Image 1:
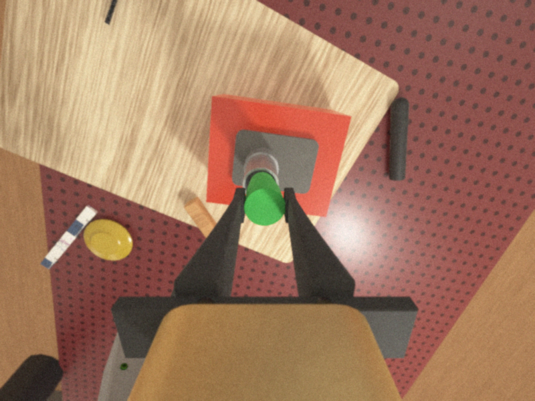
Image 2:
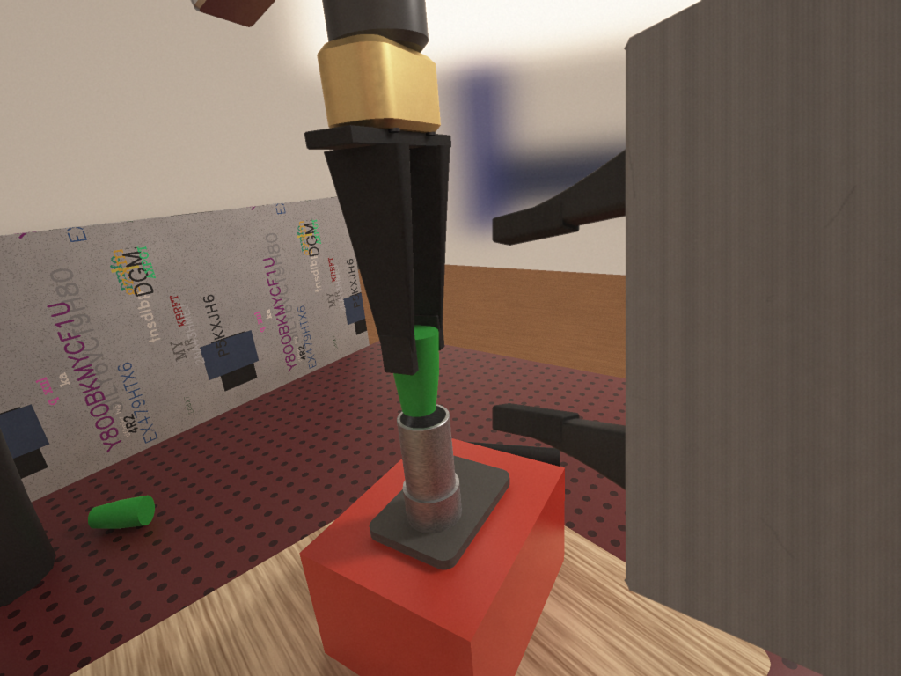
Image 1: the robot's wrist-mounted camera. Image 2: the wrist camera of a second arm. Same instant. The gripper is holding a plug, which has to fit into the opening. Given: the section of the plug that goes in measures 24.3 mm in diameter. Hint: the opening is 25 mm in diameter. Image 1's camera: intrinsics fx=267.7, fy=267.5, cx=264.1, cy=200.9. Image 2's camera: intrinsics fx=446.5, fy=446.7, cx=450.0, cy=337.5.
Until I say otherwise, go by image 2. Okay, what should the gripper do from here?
Tilt the plug's tail end 2 degrees left and 2 degrees to the near side, pivoting on its tip. Shift the plug 1.7 mm right and 2.3 mm to the near side. Then guide it straight in.
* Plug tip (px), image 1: (262, 183)
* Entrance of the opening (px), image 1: (260, 185)
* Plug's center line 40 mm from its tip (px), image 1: (264, 205)
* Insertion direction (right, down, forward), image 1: [0.00, -0.39, 0.92]
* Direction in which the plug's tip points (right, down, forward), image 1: [-0.05, -0.41, 0.91]
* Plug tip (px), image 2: (419, 408)
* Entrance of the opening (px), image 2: (423, 415)
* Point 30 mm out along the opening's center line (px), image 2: (417, 365)
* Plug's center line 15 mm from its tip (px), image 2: (417, 383)
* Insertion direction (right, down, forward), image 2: [0.08, 0.94, 0.34]
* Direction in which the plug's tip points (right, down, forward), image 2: [0.04, 0.95, 0.31]
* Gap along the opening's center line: 3.4 mm
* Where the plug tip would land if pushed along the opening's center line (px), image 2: (419, 414)
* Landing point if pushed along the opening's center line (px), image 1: (262, 182)
